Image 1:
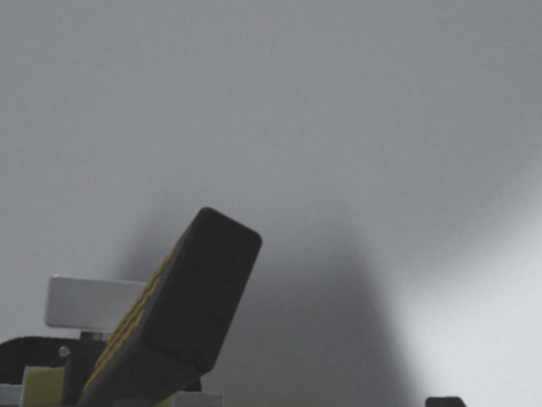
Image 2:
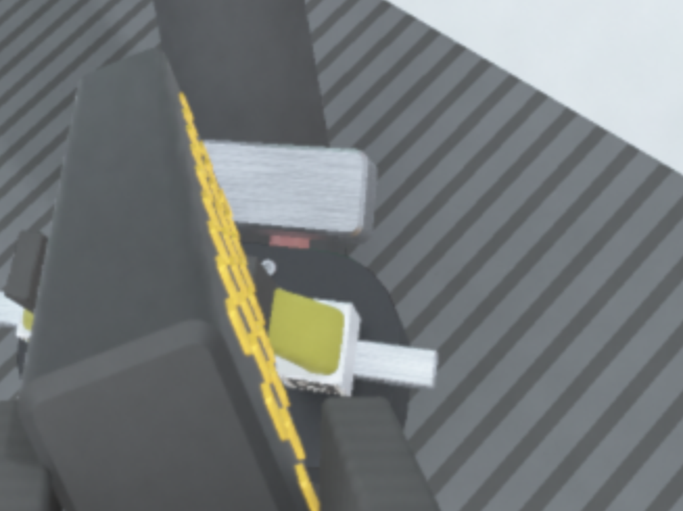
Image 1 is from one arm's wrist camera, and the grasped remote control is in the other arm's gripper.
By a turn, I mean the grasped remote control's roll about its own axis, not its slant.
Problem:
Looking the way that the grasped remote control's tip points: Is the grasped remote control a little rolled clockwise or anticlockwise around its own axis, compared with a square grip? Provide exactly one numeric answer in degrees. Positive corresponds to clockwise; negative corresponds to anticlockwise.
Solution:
-22
